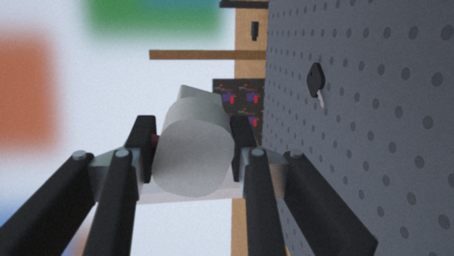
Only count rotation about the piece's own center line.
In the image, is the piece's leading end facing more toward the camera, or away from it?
away
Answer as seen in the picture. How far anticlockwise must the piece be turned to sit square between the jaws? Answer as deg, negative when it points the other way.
16.0
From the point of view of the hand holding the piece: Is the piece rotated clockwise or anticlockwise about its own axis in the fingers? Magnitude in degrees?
clockwise, 16.0 degrees
